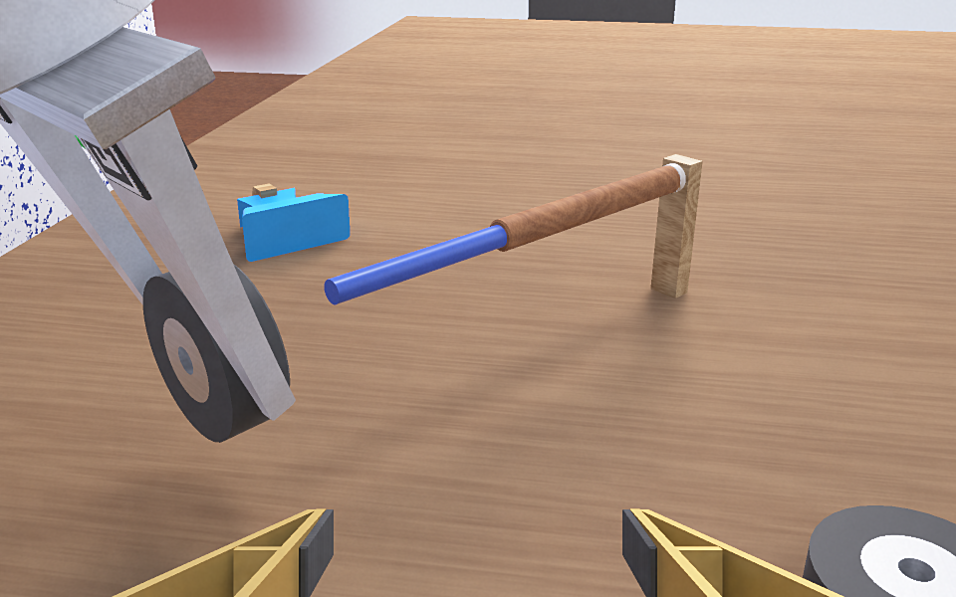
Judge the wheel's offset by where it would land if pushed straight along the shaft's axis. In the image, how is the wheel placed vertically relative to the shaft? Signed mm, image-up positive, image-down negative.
-3.7 mm
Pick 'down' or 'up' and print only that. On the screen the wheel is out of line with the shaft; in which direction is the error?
down
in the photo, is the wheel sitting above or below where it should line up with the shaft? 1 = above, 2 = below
2
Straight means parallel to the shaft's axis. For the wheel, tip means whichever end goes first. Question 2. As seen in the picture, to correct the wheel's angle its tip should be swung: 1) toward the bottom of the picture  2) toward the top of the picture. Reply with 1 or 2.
1
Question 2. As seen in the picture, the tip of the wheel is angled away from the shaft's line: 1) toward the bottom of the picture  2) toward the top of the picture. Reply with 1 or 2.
2
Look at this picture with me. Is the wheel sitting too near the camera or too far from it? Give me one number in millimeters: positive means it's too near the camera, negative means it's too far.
-3.9 mm
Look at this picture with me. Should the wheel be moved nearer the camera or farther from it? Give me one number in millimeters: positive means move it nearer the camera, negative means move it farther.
+3.9 mm
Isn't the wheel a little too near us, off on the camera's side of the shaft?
No
